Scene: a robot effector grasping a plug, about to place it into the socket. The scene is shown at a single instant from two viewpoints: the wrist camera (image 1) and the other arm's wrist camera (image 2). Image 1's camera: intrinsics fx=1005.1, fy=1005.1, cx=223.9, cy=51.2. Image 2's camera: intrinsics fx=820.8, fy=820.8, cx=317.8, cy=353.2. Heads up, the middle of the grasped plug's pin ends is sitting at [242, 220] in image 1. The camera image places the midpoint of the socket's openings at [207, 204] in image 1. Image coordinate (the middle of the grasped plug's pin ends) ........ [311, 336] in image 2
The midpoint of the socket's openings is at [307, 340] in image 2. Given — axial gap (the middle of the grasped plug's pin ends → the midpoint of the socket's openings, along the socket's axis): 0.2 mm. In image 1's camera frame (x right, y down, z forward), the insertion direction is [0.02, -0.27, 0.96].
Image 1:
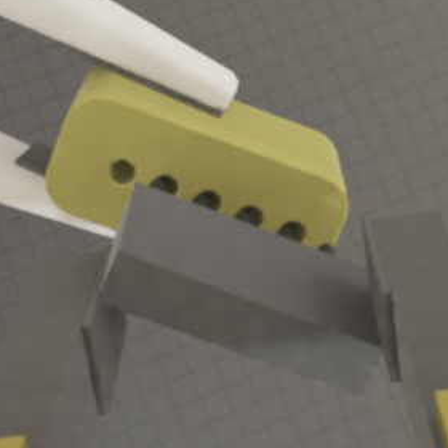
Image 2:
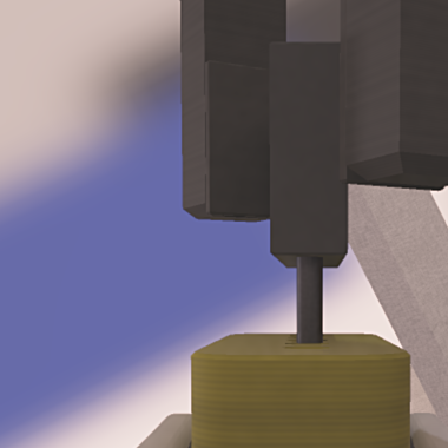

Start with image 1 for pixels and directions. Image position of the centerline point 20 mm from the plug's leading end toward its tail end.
[242, 275]
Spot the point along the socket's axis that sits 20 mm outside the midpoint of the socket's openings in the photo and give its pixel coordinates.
[203, 258]
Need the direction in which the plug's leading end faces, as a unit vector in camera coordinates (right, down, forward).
[0.02, -0.27, 0.96]
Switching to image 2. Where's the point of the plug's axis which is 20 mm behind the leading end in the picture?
[310, 193]
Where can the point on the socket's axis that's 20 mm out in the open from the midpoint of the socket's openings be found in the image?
[306, 188]
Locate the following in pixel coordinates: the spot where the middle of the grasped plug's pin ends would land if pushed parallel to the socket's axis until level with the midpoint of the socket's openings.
[311, 337]
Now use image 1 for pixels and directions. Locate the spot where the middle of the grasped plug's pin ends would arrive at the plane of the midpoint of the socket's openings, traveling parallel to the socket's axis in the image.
[242, 219]
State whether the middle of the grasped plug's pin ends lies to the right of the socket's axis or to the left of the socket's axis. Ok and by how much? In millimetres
6.1 mm right
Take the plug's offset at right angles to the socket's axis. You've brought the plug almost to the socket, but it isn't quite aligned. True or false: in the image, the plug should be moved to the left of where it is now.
True
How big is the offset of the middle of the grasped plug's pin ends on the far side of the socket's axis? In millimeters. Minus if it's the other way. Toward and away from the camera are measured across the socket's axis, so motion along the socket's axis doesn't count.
2.7
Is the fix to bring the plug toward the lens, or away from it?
Toward the lens, 2.7 mm.
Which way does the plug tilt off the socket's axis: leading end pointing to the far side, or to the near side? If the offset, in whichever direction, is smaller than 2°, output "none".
none
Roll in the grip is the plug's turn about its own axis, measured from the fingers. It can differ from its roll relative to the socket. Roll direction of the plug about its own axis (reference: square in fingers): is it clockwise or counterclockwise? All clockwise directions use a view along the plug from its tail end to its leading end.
clockwise
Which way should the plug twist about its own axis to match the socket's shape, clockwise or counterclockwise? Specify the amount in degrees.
1° counterclockwise
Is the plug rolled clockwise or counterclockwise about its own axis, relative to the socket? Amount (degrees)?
1° clockwise
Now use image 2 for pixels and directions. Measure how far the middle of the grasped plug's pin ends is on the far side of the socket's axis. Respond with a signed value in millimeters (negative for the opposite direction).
6.7
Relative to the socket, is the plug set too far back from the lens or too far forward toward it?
Too far back from the lens, 6.7 mm.
